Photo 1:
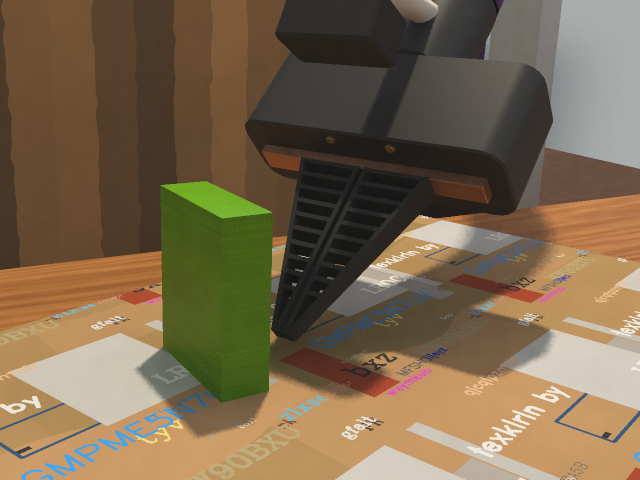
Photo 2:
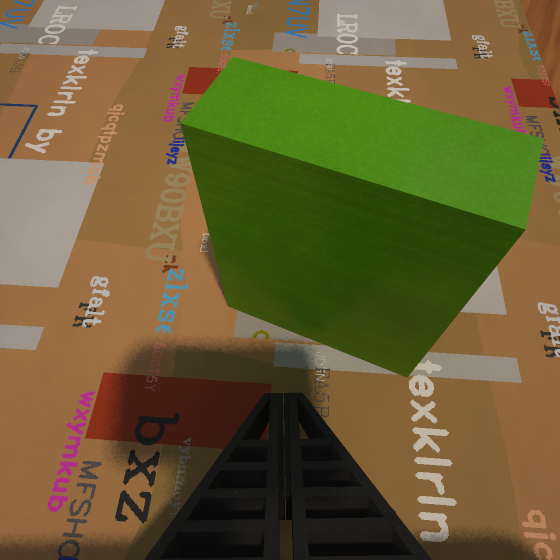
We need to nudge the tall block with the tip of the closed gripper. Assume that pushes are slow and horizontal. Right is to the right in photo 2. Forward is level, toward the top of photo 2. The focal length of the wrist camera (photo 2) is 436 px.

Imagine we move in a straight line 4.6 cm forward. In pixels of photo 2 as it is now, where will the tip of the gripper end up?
[281, 264]

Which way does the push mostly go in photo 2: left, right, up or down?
up

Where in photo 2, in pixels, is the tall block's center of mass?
[337, 248]

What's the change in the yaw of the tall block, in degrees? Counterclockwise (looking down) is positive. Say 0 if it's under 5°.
-34
